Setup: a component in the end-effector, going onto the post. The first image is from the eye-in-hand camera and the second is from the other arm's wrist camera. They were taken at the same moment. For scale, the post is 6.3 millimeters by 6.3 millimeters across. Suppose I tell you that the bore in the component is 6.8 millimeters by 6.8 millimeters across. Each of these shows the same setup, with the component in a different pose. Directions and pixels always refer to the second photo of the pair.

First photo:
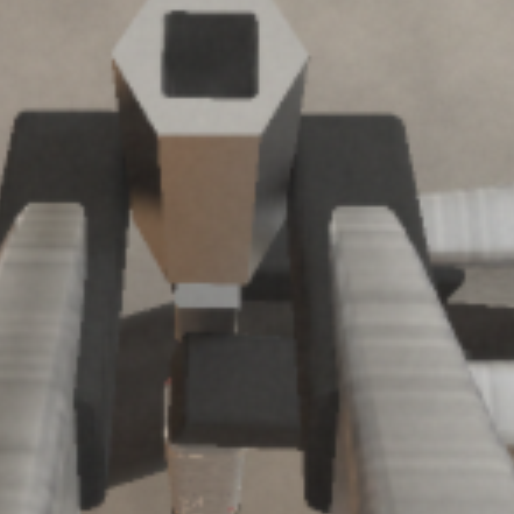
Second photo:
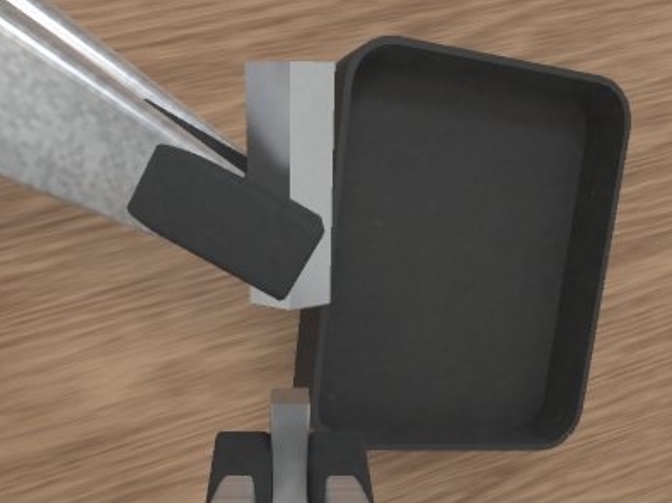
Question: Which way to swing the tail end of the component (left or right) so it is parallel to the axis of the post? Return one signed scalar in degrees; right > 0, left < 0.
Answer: 0
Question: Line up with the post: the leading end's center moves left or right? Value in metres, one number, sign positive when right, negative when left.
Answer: 0.0000
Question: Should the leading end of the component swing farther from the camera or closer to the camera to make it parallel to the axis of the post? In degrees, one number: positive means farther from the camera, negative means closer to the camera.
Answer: 0
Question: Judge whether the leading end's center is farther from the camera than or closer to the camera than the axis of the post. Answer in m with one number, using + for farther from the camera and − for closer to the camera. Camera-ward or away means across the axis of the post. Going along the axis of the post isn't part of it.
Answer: 0.0000
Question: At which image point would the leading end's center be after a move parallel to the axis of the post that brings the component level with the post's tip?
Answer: [289, 395]
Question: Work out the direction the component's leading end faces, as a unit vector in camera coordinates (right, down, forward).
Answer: [0.00, 0.93, 0.36]

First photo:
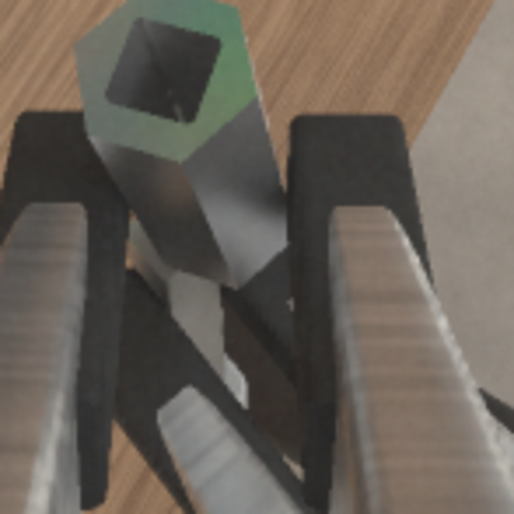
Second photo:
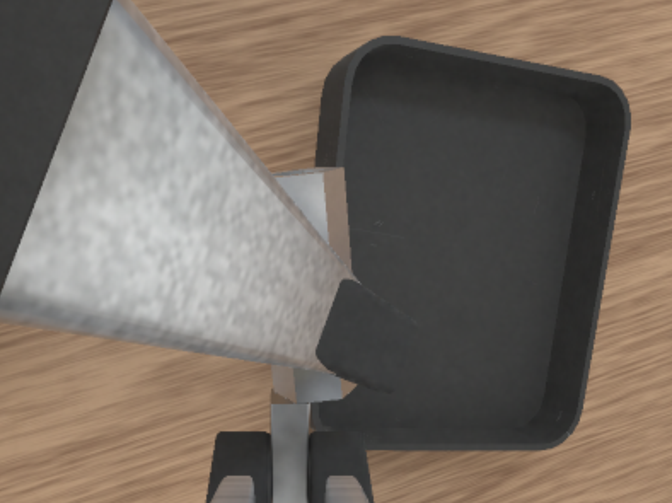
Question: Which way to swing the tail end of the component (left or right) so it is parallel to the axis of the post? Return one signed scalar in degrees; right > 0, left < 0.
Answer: 6
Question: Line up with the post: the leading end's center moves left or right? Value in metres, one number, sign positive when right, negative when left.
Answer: -0.0045
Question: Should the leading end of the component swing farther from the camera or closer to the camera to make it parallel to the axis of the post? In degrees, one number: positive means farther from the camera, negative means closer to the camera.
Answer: 2
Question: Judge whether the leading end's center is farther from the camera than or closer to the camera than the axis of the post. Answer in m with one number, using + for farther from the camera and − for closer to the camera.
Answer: -0.0024
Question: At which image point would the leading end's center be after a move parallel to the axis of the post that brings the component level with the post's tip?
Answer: [317, 402]
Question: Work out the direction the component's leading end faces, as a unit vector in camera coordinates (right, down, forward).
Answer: [0.10, 0.94, 0.32]

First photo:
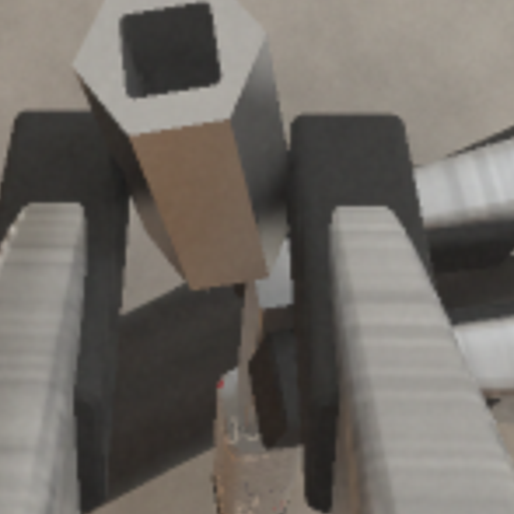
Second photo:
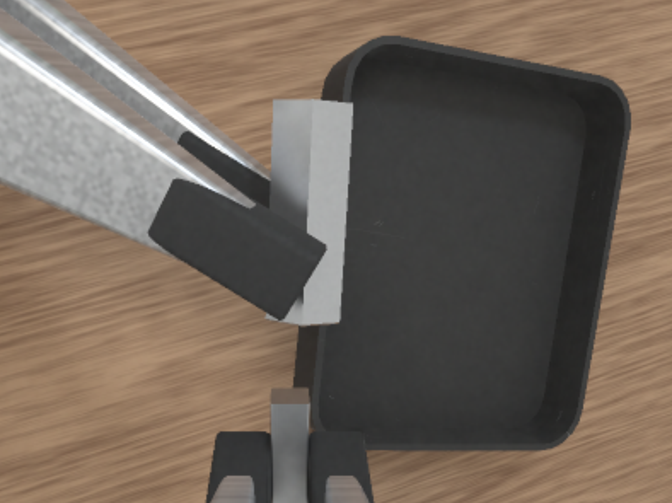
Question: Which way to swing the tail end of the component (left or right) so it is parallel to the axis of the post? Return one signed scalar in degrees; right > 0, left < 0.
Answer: -2
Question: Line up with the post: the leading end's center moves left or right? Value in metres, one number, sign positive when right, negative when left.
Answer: -0.0021
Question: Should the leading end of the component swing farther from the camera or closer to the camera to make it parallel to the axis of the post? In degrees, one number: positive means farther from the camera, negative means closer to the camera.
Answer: 7
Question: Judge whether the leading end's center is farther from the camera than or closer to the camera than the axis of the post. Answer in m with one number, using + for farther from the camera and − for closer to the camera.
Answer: 0.0062
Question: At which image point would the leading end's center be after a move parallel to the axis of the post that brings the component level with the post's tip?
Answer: [302, 380]
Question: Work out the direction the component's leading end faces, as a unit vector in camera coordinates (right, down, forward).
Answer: [-0.04, 0.97, 0.25]

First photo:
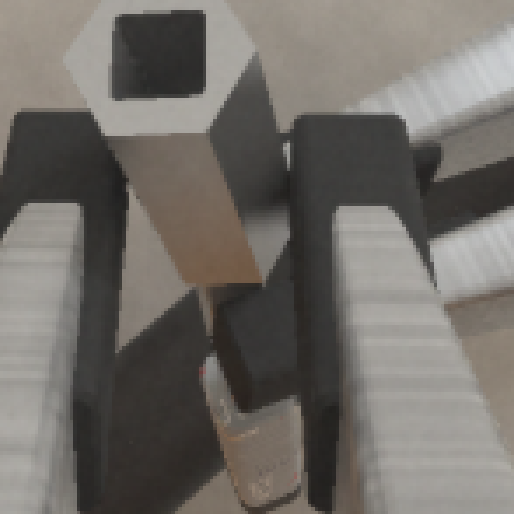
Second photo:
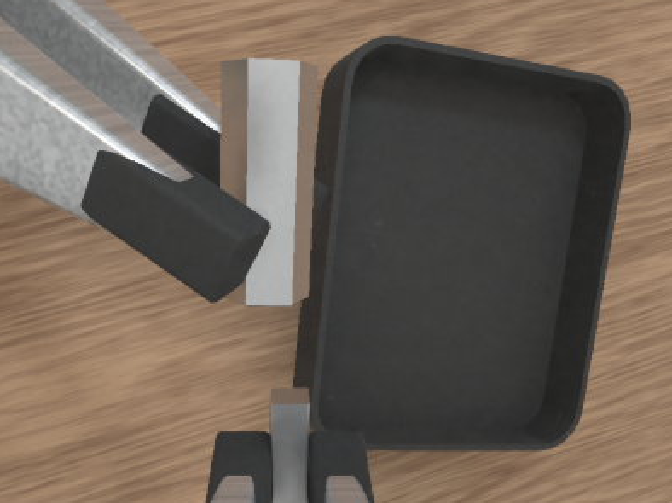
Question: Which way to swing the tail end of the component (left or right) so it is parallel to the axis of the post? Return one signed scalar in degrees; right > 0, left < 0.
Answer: -2
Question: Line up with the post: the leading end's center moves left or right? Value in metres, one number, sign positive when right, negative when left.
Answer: 0.0039
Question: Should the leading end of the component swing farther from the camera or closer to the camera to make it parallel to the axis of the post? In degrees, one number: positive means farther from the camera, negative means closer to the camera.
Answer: 4
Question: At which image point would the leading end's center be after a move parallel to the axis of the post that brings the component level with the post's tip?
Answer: [266, 395]
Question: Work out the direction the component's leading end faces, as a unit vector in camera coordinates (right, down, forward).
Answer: [-0.03, 0.96, 0.29]
